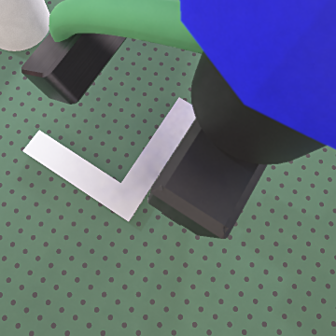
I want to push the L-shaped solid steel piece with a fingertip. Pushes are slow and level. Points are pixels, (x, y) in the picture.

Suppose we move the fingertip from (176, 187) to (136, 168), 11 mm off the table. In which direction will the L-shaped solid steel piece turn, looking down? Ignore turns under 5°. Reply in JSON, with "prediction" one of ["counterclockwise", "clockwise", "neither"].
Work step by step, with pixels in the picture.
In the picture, it goes mostly left.
The center of mass is at (120, 162).
The push's line passes through the center of mass.
Pushing left, through the center of mass, slides it with almost no turn.
Answer: {"prediction": "neither"}
